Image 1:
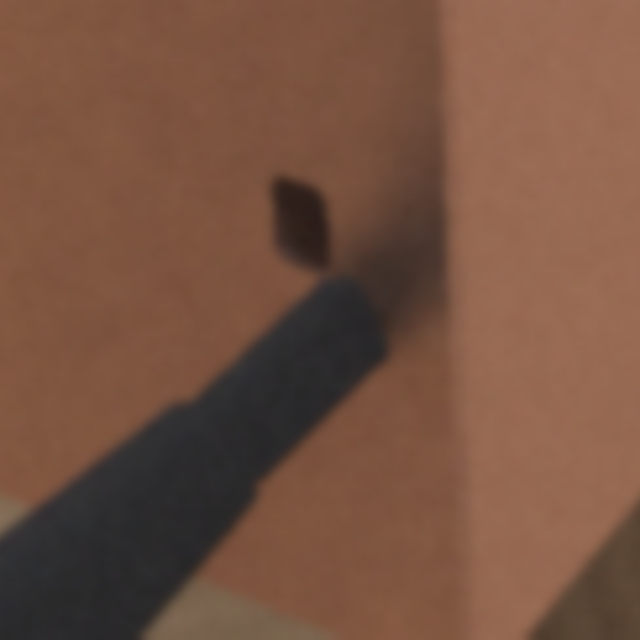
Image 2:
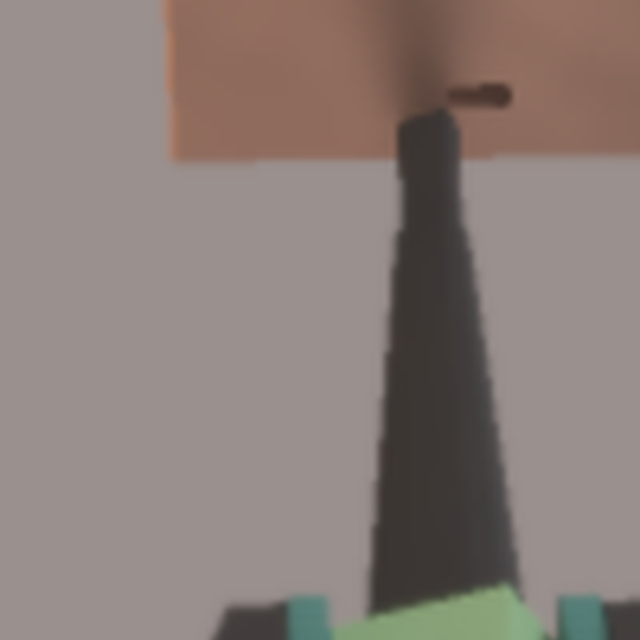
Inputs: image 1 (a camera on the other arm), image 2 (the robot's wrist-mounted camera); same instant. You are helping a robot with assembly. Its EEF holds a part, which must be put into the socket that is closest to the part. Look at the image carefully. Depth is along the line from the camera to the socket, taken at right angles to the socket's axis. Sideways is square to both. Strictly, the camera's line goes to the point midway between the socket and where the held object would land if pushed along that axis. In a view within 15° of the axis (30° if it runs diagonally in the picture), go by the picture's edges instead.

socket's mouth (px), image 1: [300, 225]
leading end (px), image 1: [355, 317]
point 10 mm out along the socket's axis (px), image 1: [141, 378]
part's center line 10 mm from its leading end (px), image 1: [188, 477]
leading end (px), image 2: [427, 124]
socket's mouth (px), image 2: [479, 97]
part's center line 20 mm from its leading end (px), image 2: [437, 399]
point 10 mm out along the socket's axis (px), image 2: [489, 234]
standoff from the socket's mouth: 0 mm
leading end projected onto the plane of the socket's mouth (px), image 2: [427, 121]
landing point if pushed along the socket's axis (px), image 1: [359, 314]

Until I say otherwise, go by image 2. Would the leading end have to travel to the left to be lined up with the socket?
no

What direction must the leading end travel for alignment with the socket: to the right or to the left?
right

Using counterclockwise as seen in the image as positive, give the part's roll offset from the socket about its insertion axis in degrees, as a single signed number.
27

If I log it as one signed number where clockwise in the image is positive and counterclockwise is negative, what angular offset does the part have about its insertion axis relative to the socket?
-27°

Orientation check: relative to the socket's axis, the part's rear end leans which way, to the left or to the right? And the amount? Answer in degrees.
1 deg left

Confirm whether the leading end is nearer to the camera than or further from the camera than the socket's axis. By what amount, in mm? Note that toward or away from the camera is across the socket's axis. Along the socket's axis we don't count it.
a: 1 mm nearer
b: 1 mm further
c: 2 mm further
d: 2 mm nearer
c

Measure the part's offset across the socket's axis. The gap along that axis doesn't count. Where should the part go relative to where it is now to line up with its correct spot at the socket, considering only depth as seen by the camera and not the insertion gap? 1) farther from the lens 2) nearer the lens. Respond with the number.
2

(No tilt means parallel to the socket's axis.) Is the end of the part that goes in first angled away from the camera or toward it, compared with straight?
away

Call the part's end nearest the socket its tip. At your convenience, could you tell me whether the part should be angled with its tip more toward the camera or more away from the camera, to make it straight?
Toward
